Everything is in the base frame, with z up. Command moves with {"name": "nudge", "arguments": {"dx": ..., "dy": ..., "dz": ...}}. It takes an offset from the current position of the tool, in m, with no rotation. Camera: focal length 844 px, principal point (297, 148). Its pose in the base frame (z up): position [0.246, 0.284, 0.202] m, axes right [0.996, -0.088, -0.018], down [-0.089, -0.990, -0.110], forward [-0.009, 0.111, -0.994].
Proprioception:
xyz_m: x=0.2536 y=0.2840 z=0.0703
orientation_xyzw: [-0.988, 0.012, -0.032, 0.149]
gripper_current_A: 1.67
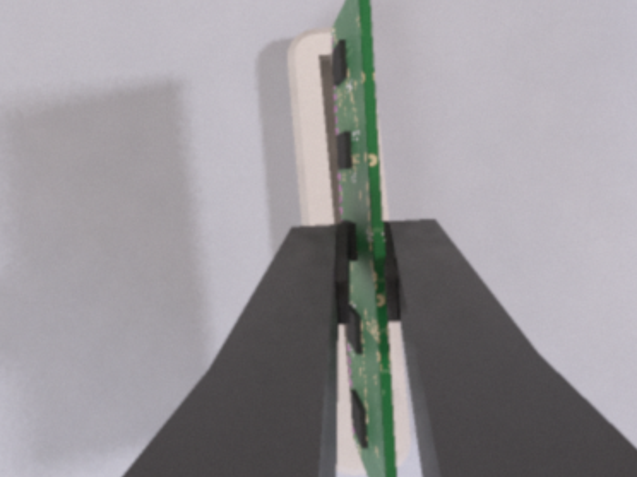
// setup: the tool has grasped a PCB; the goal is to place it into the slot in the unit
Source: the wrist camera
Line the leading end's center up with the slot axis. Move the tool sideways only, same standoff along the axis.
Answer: {"name": "nudge", "arguments": {"dx": 0.0000, "dy": 0.0003, "dz": 0.0000}}
